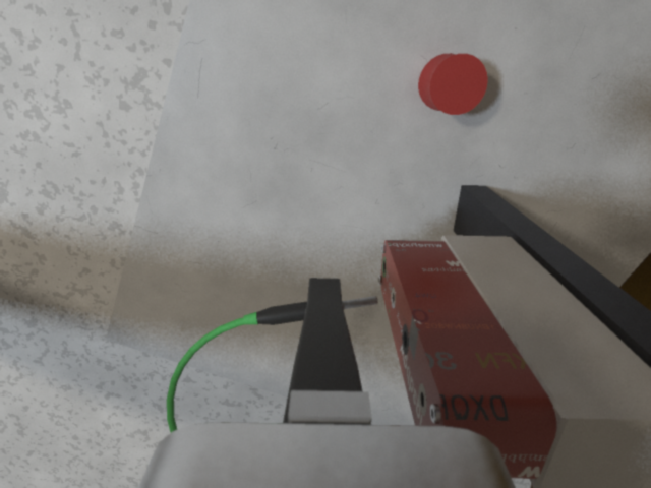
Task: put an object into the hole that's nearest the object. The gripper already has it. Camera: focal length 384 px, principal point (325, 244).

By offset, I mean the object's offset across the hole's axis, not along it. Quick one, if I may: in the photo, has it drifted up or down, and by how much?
Down, 1.2 mm

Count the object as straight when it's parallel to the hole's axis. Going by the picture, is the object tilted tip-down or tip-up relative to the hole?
tip-up

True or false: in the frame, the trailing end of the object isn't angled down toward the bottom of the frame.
False

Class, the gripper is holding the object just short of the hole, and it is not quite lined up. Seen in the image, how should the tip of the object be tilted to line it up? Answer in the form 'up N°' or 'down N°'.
down 10°
